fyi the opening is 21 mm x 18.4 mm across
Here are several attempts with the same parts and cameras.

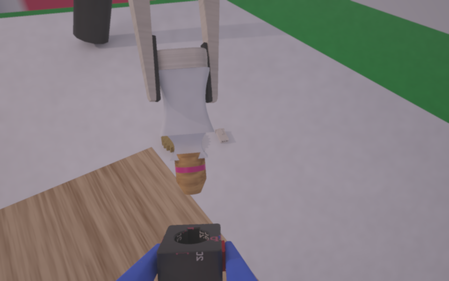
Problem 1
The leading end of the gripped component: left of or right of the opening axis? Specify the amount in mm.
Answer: 1.1 mm right
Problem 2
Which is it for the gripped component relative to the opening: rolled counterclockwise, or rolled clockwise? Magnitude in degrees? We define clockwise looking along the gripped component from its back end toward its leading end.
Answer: 1° counterclockwise
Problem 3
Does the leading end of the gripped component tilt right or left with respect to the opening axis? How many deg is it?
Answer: 3° right

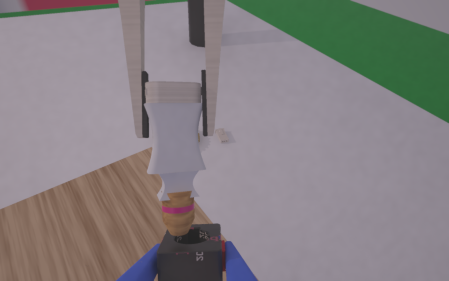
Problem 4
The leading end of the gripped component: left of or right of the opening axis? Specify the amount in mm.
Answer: 6.5 mm left
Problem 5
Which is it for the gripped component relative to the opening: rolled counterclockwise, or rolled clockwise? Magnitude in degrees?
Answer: 18° counterclockwise
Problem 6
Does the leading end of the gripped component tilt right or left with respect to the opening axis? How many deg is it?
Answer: 0°

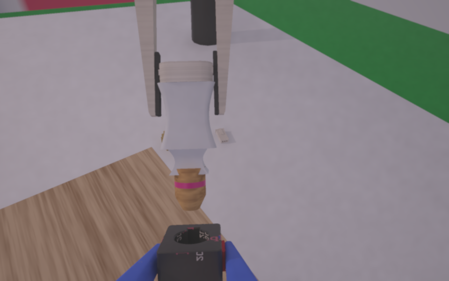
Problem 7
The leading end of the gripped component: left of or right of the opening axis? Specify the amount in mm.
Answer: 0.0 mm
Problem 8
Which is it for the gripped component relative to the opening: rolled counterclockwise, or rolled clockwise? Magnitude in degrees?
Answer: 0°
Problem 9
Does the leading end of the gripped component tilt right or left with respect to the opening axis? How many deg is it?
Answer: 0°

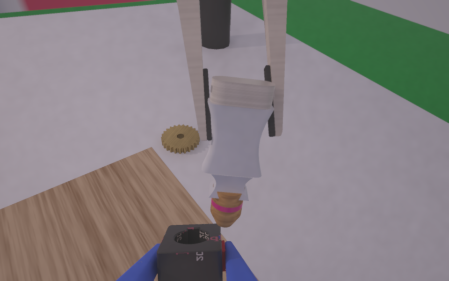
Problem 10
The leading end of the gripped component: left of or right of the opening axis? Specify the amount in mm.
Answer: 17.2 mm right
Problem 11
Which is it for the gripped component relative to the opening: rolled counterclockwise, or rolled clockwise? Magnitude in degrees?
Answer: 0°
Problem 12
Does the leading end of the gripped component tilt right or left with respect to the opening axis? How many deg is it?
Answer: 6° left

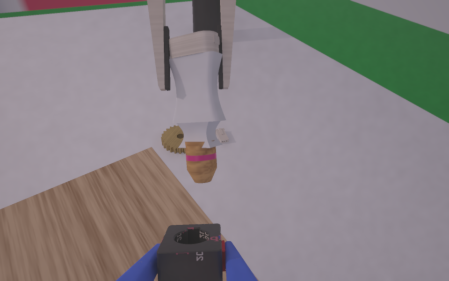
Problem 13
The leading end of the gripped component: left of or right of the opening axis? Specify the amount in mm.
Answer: 6.7 mm right
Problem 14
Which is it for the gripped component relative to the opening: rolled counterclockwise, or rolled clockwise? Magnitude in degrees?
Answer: 30° clockwise
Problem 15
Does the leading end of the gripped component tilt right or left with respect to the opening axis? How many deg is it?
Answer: 2° right

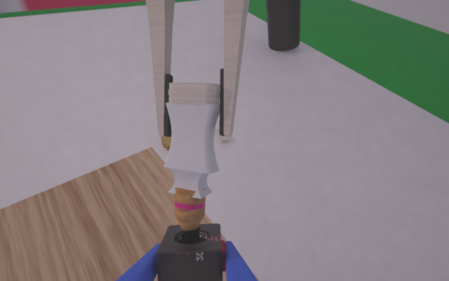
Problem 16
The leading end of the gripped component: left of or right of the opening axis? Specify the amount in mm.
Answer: 1.4 mm left
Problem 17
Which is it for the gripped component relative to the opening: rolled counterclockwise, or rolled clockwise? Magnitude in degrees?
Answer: 26° clockwise
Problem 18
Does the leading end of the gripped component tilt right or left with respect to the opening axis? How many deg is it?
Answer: 4° left

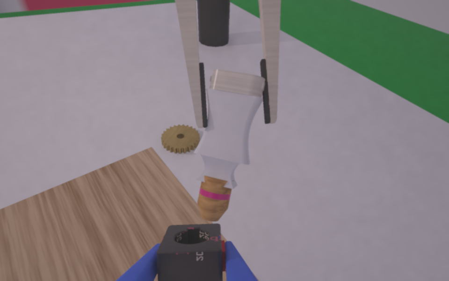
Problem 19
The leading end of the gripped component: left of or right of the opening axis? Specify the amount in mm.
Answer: 9.6 mm right
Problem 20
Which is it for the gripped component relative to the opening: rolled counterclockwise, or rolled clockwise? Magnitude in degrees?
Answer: 14° clockwise
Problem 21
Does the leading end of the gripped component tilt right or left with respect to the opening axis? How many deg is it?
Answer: 13° left

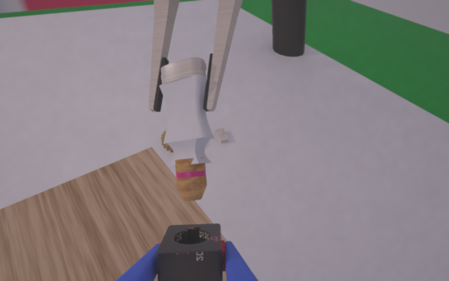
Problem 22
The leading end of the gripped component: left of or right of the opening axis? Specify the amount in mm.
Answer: 1.2 mm right
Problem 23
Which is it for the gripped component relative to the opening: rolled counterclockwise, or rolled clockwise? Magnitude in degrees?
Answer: 29° clockwise
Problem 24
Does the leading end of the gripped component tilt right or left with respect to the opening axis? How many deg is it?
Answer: 2° right
